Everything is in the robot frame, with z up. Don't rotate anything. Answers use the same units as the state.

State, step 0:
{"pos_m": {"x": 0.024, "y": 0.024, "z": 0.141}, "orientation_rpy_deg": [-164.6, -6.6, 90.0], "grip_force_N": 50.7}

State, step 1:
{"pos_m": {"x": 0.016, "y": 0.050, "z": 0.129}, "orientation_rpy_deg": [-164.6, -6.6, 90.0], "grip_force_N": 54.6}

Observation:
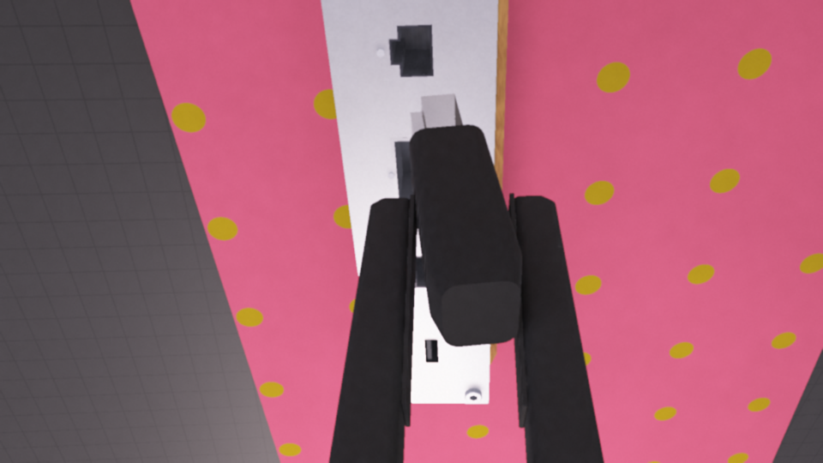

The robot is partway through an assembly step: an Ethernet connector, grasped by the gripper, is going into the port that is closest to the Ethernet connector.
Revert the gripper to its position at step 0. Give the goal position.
{"x": 0.024, "y": 0.024, "z": 0.141}
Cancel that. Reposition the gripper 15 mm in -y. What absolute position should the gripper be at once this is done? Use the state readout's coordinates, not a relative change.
{"x": 0.016, "y": 0.035, "z": 0.129}
